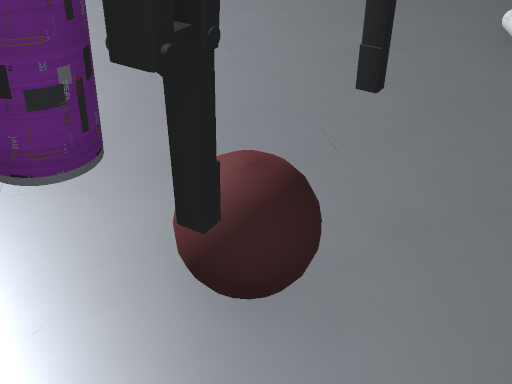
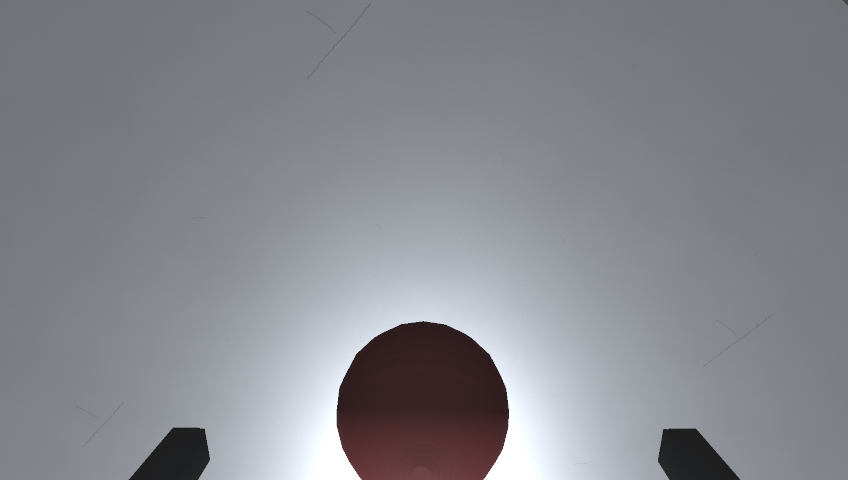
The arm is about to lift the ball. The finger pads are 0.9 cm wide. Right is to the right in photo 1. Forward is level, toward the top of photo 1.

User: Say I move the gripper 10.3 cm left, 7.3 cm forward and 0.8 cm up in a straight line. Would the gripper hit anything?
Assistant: No
